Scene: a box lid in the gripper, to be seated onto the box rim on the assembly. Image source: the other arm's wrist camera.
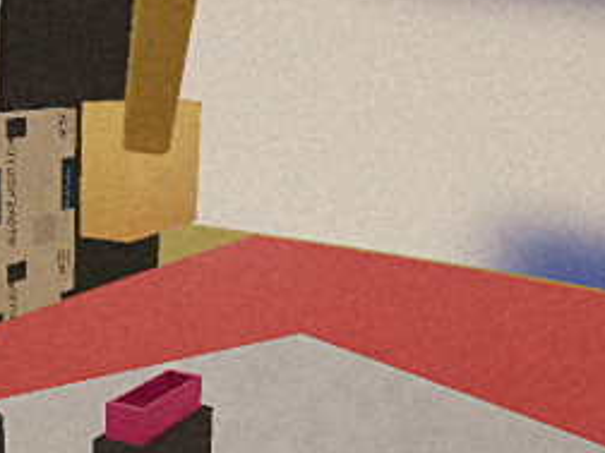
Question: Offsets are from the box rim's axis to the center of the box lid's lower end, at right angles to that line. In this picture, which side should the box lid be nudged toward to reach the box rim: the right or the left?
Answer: It should be nudged toward the right.
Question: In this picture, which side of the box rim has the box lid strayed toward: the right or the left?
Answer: It has strayed toward the left.
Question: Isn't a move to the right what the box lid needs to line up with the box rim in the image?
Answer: Yes
